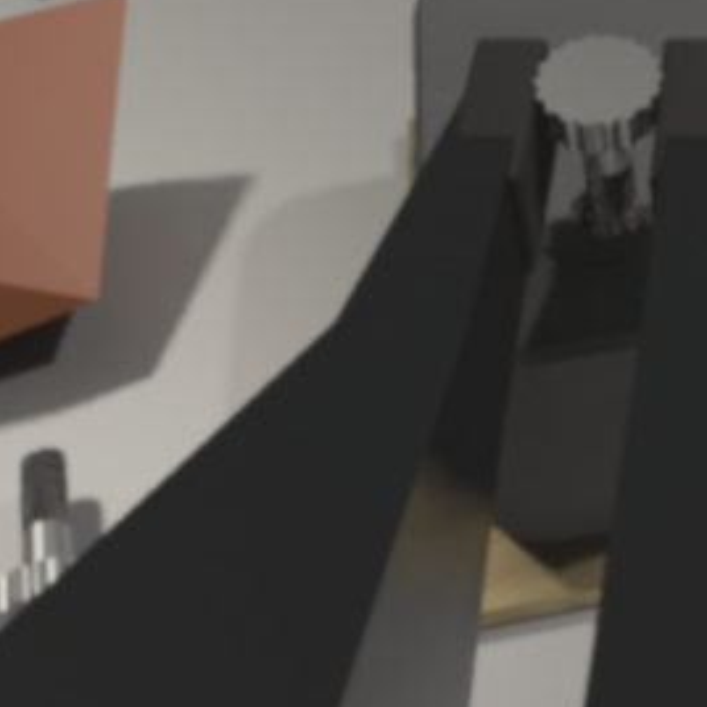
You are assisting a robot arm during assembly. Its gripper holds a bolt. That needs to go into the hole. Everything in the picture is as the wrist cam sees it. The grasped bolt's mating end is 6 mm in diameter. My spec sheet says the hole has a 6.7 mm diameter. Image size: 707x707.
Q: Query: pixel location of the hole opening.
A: [595, 207]
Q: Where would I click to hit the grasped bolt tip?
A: [614, 220]
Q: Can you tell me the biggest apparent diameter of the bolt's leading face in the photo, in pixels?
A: 47 px
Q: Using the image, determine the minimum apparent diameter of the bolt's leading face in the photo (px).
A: 35 px
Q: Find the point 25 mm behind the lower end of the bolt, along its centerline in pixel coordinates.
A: [598, 80]
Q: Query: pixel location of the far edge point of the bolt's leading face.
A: [612, 203]
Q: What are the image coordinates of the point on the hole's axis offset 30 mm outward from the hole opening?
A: [572, 33]
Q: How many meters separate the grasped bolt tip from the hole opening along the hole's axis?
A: 0.001 m
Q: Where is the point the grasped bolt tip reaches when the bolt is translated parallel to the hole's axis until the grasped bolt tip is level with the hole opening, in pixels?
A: [615, 227]
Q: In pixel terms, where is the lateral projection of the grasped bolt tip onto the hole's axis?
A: [594, 200]
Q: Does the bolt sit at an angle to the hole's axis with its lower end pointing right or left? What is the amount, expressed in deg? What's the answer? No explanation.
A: 0 degrees
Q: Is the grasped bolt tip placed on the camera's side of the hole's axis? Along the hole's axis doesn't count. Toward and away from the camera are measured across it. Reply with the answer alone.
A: Yes
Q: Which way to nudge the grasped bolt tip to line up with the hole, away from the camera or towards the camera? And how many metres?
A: Away, 0.004 m
